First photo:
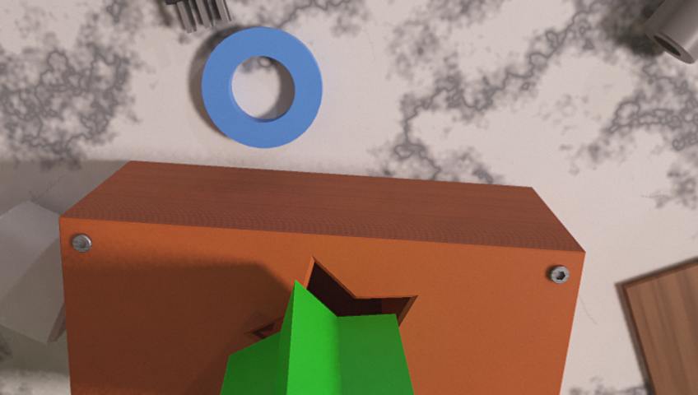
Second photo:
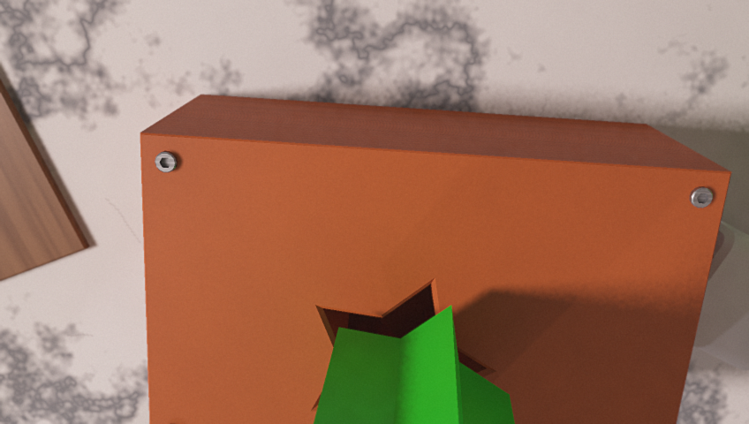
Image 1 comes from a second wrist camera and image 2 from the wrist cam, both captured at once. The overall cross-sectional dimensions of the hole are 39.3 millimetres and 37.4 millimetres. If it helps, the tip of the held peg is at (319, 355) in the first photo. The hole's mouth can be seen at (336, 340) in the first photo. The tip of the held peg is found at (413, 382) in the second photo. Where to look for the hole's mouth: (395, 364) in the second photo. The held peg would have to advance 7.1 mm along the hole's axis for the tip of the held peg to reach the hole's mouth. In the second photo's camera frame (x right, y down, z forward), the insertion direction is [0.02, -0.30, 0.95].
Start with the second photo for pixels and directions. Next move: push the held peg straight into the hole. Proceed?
No. Tilt the held peg's tail end 3° right, pivoting on its tip. Move the held peg 4 mm left. Then slide it straight in.

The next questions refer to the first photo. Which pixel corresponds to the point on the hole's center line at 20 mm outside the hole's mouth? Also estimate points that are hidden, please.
(333, 388)

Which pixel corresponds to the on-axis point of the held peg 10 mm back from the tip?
(319, 380)

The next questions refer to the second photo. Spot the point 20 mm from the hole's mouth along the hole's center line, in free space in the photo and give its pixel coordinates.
(396, 416)

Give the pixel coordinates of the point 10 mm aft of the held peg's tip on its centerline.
(411, 408)

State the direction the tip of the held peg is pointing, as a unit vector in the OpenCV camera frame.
[0.08, -0.30, 0.95]

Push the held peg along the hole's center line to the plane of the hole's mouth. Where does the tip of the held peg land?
(412, 365)

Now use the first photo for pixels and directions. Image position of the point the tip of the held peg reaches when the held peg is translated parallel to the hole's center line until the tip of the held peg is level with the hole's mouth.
(321, 339)
